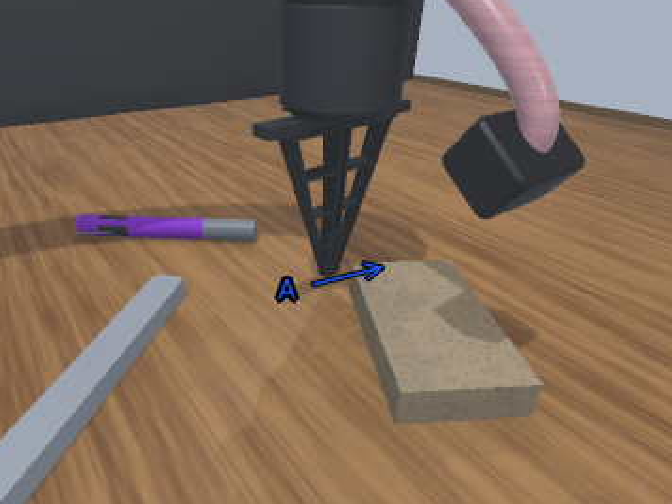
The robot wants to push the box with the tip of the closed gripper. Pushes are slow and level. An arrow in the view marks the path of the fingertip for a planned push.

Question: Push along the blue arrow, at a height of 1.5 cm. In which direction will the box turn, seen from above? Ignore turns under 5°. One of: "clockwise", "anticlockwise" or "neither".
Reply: clockwise
